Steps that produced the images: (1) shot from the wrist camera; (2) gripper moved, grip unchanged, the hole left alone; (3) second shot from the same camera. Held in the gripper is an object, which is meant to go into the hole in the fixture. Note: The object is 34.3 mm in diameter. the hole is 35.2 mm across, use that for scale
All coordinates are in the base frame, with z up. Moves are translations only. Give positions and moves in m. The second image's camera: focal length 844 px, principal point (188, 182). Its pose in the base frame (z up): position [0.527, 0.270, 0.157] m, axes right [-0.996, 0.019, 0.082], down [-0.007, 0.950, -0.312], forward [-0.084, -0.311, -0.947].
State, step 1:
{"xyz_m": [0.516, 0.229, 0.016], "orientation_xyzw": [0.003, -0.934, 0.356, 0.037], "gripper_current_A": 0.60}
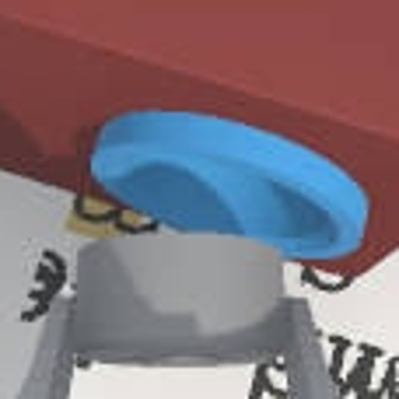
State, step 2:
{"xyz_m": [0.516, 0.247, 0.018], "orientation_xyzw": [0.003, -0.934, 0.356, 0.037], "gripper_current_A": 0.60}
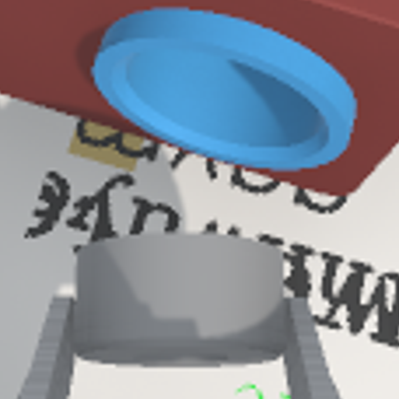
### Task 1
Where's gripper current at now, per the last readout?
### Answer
0.60 A
